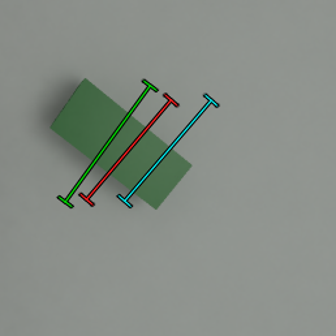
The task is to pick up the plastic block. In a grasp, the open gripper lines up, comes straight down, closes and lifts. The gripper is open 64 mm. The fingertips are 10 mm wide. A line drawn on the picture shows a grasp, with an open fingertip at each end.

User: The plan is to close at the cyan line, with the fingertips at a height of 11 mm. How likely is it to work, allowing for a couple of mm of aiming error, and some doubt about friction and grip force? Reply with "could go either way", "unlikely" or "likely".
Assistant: likely
